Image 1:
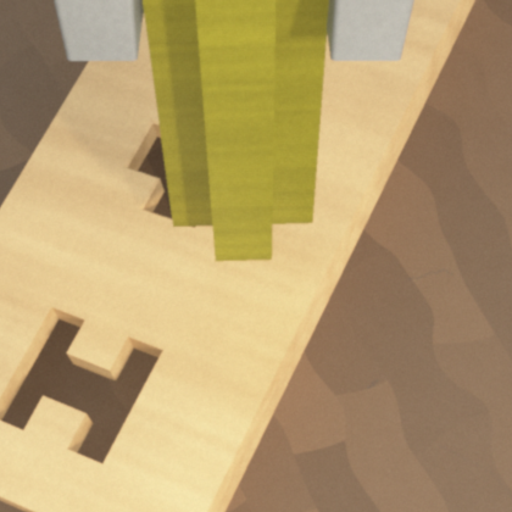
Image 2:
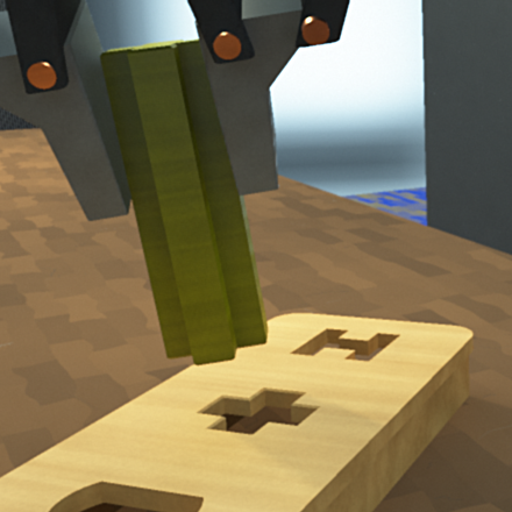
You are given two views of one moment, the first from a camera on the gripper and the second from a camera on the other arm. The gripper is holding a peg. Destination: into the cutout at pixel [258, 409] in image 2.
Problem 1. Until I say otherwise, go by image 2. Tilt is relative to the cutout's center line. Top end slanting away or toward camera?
toward
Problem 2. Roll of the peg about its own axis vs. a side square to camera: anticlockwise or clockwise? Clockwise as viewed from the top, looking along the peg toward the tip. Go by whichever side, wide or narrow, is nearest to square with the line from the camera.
Clockwise
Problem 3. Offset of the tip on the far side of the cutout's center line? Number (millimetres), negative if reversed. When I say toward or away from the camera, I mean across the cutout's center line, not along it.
15.5
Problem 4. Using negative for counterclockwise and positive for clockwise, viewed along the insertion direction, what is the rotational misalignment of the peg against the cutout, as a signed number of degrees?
-27°
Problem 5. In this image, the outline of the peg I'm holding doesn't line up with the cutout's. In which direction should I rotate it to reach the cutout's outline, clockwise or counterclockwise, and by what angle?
Clockwise, 27°.
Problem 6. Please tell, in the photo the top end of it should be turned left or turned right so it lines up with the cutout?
right
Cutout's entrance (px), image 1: [197, 162]
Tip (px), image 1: [242, 204]
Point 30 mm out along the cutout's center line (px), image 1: [161, 26]
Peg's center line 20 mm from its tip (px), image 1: [239, 109]
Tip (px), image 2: [219, 345]
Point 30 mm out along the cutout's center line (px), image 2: [247, 262]
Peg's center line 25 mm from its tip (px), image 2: [196, 231]
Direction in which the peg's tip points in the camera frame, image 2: [0.12, 0.94, 0.31]
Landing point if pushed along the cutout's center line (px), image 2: [222, 385]
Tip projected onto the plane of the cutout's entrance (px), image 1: [249, 237]
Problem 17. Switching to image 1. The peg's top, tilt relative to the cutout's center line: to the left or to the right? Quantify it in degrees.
6° right
